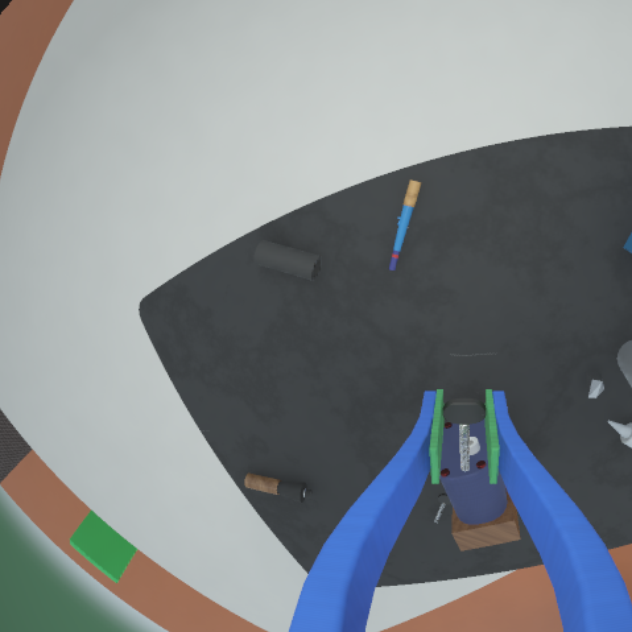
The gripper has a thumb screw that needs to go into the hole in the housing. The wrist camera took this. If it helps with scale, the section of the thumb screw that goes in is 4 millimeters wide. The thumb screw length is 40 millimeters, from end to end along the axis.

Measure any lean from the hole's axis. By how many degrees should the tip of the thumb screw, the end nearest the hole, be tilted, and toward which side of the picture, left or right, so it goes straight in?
12° to the right

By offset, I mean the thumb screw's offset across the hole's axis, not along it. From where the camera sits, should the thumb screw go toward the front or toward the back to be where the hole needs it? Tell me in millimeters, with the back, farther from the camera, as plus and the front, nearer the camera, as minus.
+33.9 mm

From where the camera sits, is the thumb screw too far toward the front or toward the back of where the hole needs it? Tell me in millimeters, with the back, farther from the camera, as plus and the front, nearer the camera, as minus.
-33.9 mm

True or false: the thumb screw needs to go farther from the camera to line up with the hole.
True

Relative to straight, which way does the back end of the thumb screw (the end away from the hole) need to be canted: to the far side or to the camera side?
Far side
